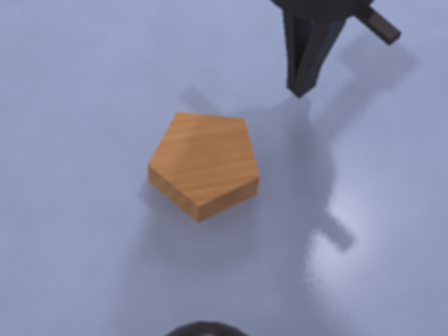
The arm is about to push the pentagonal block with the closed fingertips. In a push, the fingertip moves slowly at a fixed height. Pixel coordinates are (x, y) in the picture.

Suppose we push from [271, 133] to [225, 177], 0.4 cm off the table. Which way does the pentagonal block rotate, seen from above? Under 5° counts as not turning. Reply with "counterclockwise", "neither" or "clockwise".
clockwise
